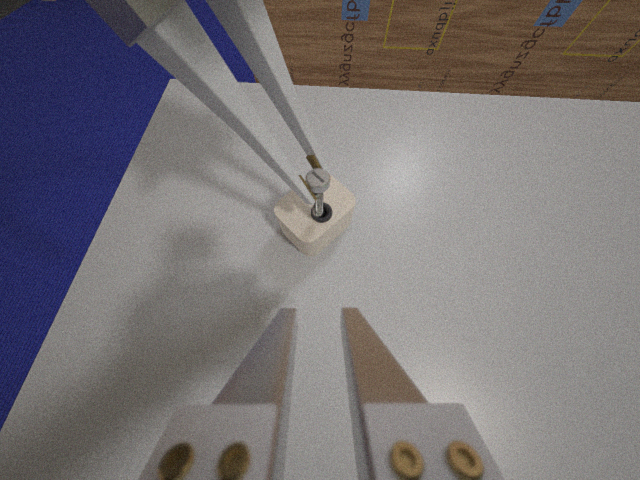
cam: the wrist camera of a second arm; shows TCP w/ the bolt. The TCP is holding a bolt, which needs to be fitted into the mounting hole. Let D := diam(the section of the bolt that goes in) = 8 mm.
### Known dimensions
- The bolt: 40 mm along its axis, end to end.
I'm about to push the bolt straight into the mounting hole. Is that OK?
No. Swing the bolt's top 2.1° to the left and 3.7° toward the viewer, pivoting on its leading end. Shift the bolt 3.1 mm to the right and 4.5 mm away from the viewer. Then slide it straight in.

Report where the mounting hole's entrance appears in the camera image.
(321, 211)

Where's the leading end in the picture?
(317, 212)

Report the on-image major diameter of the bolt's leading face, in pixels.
10

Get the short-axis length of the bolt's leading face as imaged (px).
9

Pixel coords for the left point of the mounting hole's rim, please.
(315, 211)

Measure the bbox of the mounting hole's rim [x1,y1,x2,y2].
[315, 206, 327, 216]

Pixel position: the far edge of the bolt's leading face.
(317, 207)

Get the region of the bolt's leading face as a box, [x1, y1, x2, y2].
[312, 207, 322, 216]

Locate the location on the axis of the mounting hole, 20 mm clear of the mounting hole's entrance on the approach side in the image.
(321, 197)

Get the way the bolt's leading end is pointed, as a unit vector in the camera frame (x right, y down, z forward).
[-0.01, 0.42, 0.91]

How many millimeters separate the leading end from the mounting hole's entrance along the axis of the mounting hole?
7.3 mm

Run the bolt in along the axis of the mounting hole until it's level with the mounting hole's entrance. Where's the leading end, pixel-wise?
(317, 216)

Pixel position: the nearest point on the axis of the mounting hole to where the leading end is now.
(321, 206)

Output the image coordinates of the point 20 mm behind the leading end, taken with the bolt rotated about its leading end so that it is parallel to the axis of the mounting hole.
(316, 198)
